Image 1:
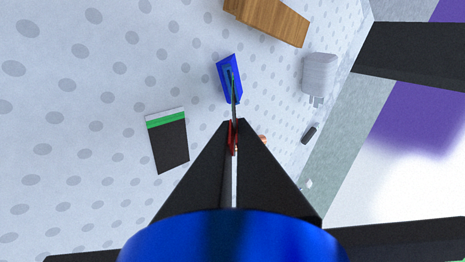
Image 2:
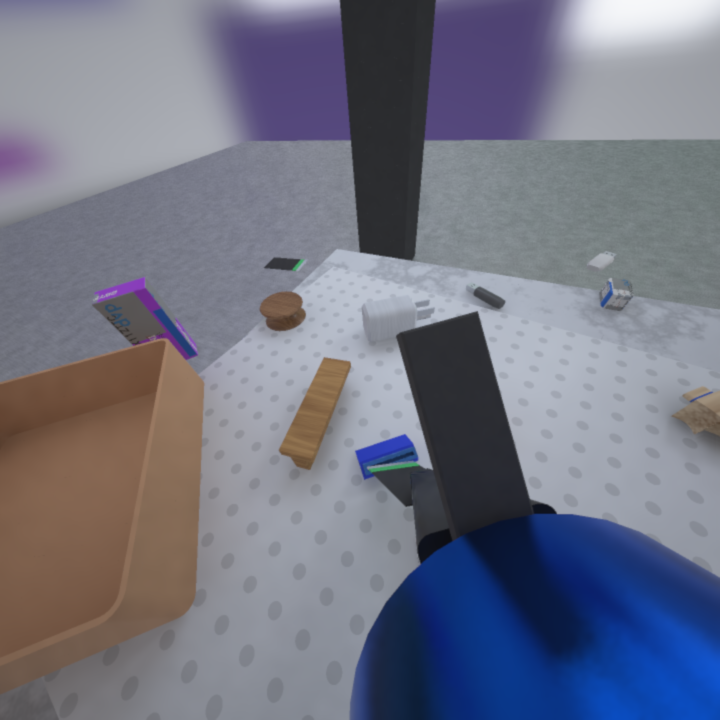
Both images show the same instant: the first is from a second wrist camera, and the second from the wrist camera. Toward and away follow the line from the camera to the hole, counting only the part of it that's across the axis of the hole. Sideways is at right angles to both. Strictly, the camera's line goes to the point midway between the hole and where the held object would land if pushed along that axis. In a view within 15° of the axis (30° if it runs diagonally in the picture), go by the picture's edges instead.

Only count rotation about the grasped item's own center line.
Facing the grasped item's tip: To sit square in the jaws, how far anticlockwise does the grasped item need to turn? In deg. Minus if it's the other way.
-13
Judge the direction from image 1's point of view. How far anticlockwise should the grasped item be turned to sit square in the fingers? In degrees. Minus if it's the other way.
13
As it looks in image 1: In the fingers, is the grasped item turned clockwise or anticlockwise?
clockwise
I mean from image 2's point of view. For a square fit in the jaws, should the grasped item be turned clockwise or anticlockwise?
anticlockwise
